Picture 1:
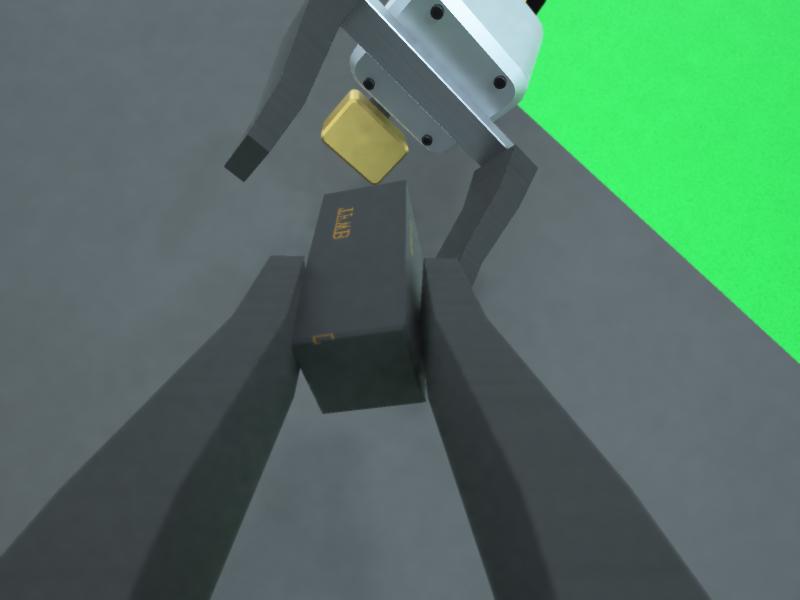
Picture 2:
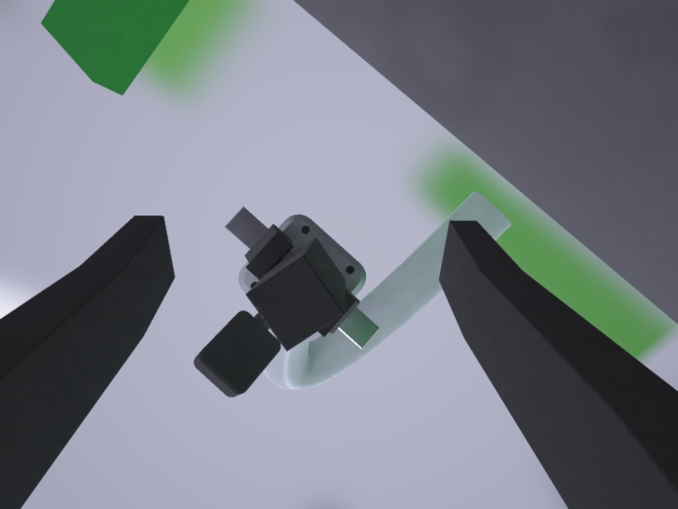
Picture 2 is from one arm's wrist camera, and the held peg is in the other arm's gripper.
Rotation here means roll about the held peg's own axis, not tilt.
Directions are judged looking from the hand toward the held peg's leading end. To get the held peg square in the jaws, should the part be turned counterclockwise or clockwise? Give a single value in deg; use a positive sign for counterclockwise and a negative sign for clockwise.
-14
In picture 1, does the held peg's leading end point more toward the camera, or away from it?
Away
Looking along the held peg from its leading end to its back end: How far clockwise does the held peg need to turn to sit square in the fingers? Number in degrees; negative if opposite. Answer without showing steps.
-14
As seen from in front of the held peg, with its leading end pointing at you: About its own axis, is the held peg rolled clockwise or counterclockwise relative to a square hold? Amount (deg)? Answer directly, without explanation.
Clockwise, 14 degrees
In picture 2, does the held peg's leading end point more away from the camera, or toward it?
Toward
